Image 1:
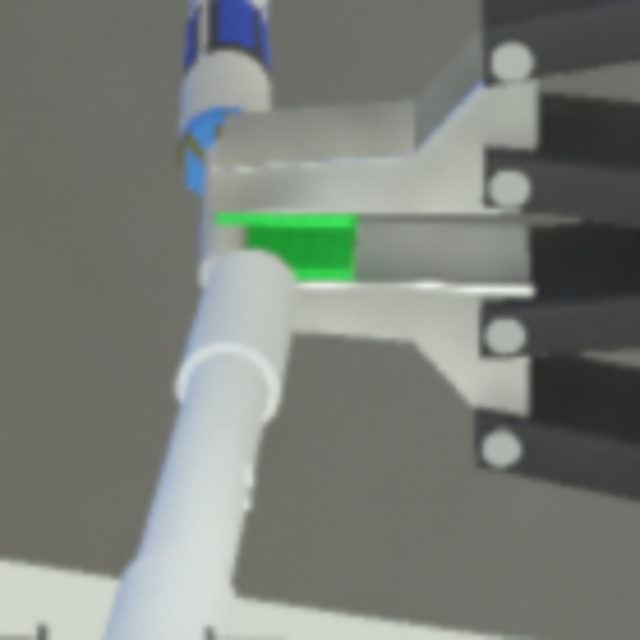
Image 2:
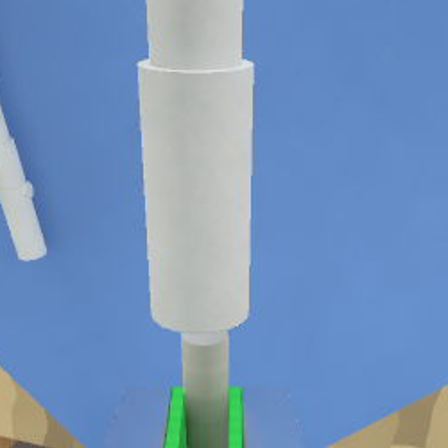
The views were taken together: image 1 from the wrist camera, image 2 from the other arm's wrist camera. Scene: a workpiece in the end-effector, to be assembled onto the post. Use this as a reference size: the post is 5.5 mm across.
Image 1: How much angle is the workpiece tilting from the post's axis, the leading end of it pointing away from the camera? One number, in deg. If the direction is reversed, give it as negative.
1

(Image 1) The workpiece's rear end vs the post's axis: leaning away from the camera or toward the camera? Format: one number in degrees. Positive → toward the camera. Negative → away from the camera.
1

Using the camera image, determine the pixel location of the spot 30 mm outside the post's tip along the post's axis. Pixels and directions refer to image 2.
(194, 42)

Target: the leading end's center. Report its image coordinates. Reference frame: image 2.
(200, 314)

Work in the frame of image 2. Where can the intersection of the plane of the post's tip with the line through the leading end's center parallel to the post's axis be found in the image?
(201, 348)

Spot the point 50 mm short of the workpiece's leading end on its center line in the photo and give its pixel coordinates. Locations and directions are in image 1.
(197, 515)

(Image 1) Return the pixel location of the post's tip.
(223, 275)

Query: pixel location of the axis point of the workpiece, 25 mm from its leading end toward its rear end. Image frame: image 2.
(195, 55)

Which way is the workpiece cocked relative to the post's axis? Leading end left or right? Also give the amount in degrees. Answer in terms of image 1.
right, 6°

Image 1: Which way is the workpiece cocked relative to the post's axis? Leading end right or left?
right

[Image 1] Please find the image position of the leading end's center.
(251, 292)

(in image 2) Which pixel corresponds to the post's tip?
(204, 333)

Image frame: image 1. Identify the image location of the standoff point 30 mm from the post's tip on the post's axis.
(220, 397)

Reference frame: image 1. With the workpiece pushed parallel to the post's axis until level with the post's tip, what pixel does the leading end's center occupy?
(251, 277)

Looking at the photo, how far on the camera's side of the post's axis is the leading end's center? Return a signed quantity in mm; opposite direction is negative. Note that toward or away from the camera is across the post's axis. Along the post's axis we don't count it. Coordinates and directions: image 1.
-0.1

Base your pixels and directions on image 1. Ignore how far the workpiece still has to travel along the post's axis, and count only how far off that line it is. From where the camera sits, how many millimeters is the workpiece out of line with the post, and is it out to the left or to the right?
3.3 mm, to the right

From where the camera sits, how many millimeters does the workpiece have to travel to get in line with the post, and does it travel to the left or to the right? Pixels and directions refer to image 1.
3.3 mm, to the left

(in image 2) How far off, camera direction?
3.3 mm too close to the camera.

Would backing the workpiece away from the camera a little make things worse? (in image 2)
No
